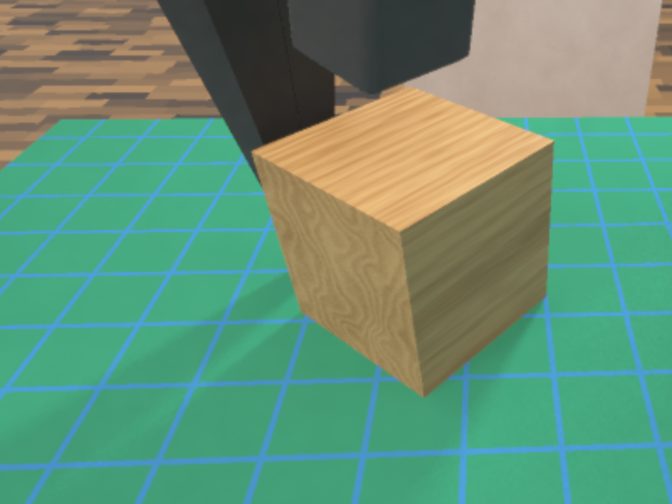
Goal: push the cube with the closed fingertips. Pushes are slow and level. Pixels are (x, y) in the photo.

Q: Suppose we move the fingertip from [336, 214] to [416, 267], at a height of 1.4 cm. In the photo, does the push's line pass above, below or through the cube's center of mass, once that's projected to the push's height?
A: Through it

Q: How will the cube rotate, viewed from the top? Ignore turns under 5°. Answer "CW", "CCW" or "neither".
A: neither
